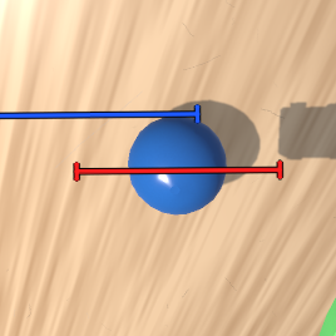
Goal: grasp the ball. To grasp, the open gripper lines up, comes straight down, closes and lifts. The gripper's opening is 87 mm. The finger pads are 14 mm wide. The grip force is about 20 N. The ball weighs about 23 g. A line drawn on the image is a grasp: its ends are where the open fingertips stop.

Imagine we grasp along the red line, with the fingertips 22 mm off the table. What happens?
It's held firmly, and lifts cleanly.
